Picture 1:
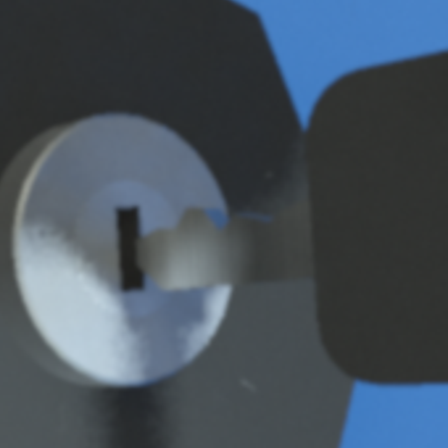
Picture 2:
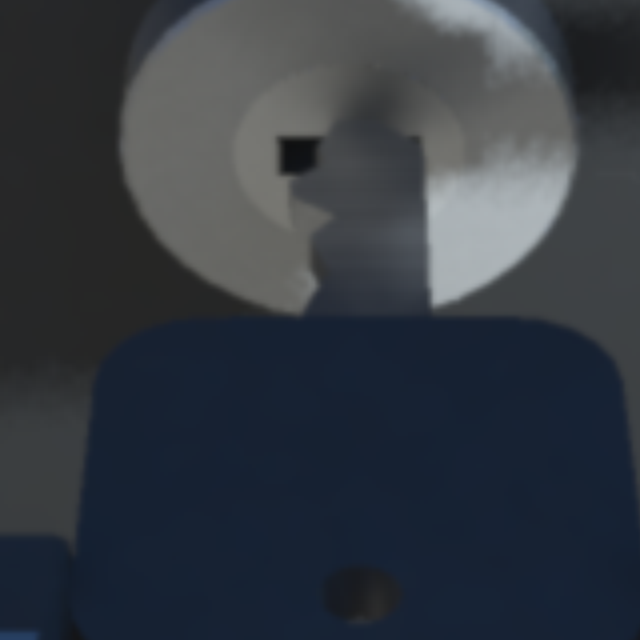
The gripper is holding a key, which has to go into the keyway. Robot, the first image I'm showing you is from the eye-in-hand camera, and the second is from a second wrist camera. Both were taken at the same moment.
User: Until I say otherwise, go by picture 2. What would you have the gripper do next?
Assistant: Tilt the key's back end 6° away from the viewer, pivoting on its tip. Shift the key 1.7 mm away from the viewer. Then slide it straight in.
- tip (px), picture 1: x=145, y=252
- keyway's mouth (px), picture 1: x=129, y=249
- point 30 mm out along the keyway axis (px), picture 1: x=374, y=216
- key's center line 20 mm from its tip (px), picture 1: x=316, y=233
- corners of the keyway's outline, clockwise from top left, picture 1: x=114, y=206, x=139, y=206, x=145, y=291, x=120, y=292
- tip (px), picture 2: x=355, y=136
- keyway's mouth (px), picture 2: x=349, y=155
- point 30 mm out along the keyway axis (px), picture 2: x=347, y=514
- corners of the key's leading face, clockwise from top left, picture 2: x=335, y=119, x=376, y=119, x=376, y=154, x=335, y=154
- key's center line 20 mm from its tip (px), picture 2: x=357, y=334
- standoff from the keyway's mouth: 0.3 mm
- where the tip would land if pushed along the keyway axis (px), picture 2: x=355, y=133
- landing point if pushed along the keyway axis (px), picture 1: x=143, y=252
